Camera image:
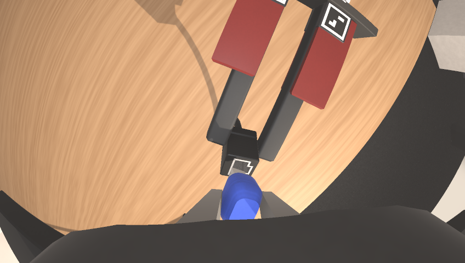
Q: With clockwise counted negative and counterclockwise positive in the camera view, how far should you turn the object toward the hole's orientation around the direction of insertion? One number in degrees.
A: +7°
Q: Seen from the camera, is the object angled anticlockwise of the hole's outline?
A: No
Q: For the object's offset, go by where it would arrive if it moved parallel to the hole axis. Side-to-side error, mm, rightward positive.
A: -2.4 mm
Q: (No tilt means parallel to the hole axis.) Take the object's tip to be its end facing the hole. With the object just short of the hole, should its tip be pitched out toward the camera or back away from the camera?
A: Out toward the camera
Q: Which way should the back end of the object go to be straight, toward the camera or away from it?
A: Away from the camera, by 34°.
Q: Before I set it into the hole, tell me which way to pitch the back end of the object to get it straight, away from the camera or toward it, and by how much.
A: Away from the camera by 34°
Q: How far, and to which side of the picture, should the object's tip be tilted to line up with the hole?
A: 7° to the right
